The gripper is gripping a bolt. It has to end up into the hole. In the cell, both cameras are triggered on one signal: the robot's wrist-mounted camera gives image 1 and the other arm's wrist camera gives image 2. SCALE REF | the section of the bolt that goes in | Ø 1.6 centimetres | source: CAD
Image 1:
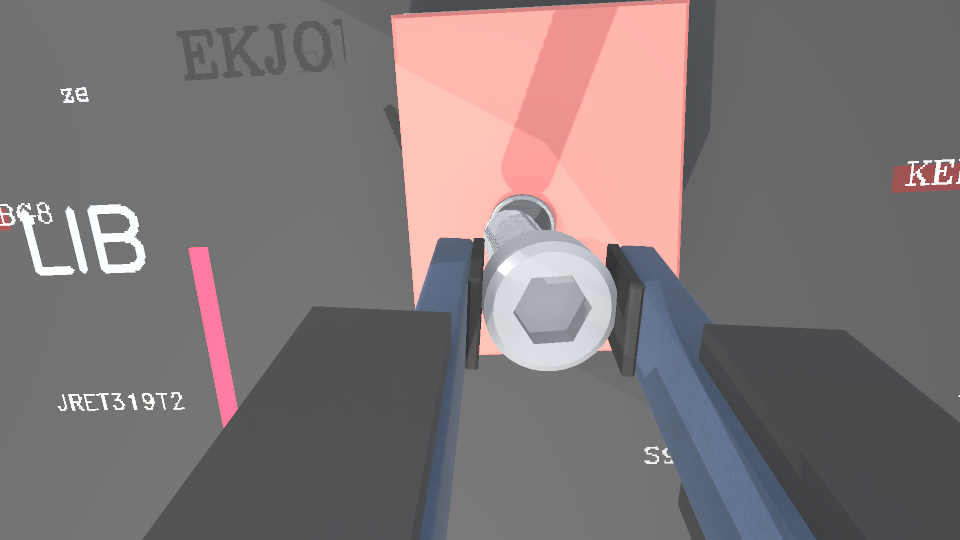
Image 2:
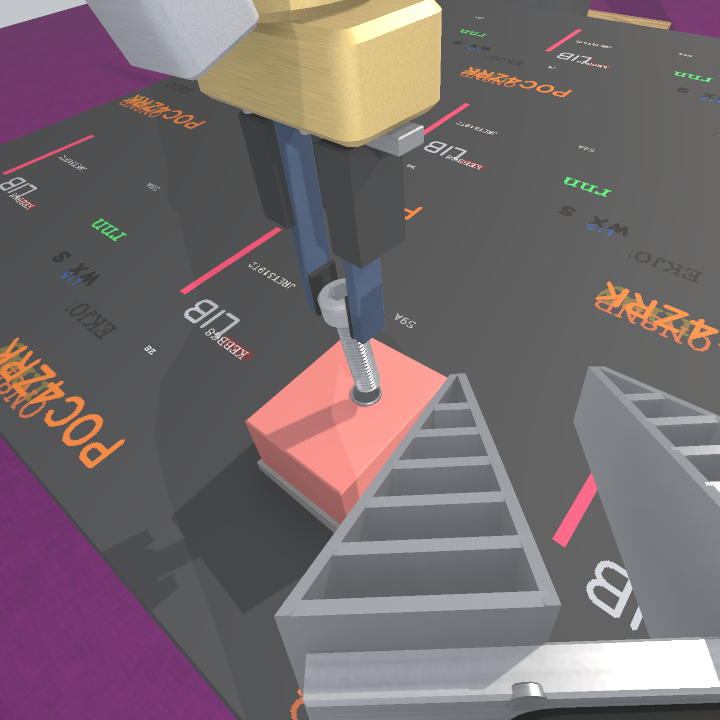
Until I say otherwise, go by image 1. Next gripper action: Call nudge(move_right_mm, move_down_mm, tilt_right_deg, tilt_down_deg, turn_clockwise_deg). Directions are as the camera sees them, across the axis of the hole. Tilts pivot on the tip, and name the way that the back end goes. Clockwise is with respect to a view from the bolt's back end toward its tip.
nudge(3.6, 0.4, -5, 4, 0)
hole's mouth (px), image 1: (522, 228)
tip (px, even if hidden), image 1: (510, 236)
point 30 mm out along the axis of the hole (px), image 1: (525, 256)
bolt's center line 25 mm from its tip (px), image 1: (521, 255)
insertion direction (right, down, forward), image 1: [0.03, -0.30, 0.95]
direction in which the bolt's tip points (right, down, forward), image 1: [-0.06, -0.23, 0.97]
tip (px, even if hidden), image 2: (368, 382)
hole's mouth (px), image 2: (365, 391)
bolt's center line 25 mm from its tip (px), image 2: (359, 354)
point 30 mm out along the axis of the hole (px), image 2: (361, 359)
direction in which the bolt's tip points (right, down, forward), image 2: [0.21, 0.68, 0.70]
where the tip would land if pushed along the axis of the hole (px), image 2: (369, 395)
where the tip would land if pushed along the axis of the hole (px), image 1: (510, 226)
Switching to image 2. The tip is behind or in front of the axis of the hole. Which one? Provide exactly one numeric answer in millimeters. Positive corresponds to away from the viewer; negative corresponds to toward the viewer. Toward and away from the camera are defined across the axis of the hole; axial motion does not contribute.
-3.0
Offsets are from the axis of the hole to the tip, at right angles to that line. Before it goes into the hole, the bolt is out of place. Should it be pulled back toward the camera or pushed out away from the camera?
Pushed out
